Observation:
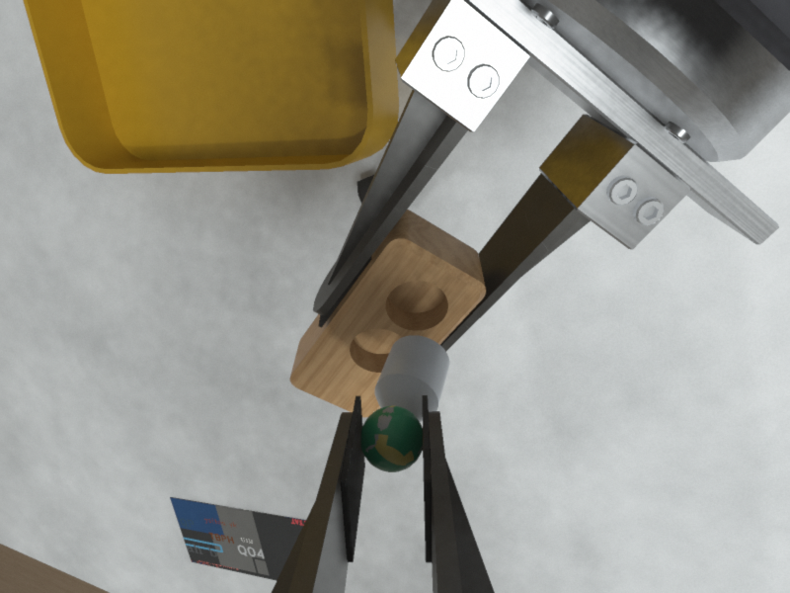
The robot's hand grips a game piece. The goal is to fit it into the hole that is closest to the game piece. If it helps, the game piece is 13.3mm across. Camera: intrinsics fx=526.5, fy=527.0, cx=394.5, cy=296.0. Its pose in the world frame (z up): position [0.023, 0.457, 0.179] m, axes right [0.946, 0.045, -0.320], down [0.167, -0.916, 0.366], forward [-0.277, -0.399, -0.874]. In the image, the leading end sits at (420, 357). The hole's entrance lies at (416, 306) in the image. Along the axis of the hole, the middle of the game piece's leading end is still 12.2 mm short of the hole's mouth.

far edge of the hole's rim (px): (417, 330)
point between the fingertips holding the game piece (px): (392, 431)
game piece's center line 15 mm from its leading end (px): (402, 407)
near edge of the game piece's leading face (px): (419, 336)
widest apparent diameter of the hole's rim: 63 px
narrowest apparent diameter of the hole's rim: 50 px
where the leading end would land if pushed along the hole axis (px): (419, 322)

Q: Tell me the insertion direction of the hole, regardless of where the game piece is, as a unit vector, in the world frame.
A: [-0.30, 0.22, -0.93]

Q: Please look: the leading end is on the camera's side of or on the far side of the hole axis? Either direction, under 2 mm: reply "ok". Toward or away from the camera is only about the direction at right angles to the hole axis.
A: far side

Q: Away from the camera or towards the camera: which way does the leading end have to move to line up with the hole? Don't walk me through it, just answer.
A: towards

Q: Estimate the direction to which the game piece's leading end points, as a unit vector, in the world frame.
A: [-0.06, 0.22, -0.97]

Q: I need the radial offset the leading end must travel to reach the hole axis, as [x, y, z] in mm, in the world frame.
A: [-0.6, 4.6, 1.3]
